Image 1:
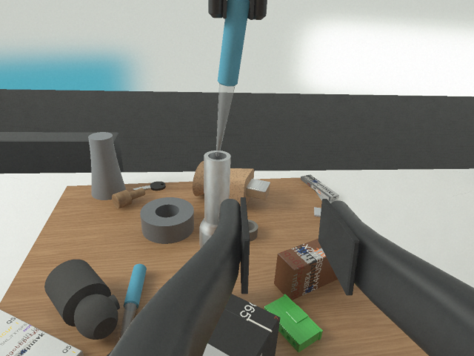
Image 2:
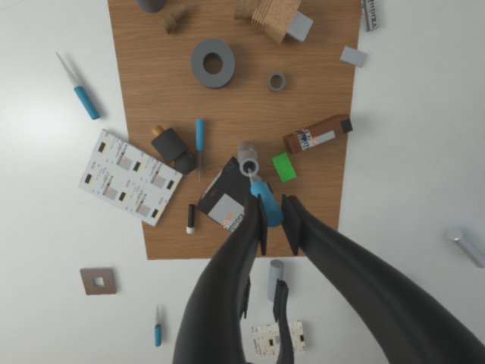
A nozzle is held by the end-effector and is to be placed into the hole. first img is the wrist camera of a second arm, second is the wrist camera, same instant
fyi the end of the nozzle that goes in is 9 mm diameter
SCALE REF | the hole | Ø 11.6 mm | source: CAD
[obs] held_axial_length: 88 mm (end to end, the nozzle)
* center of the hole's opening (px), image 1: [217, 155]
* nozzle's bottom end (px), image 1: [217, 156]
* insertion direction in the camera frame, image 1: [-0.04, 0.88, 0.46]
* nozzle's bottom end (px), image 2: [249, 169]
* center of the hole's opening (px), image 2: [249, 167]
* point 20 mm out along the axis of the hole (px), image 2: [250, 172]
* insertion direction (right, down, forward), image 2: [-0.01, -0.27, 0.96]
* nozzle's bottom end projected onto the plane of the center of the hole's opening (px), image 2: [249, 168]
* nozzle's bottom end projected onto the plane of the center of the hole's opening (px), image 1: [217, 156]
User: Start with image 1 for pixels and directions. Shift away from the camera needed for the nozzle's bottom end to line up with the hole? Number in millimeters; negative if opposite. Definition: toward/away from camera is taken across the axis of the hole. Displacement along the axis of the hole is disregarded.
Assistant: 1
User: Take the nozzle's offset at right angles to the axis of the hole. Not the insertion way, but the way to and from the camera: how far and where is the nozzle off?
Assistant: 1 mm too close to the camera
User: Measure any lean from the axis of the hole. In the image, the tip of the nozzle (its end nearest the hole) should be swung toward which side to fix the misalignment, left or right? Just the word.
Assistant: right
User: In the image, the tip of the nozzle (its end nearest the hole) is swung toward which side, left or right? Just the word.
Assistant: left
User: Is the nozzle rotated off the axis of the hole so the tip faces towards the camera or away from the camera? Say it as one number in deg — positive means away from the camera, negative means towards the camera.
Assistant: 4
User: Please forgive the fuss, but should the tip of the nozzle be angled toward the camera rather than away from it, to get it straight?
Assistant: Yes
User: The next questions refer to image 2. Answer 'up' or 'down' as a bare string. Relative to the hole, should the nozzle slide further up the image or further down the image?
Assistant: up
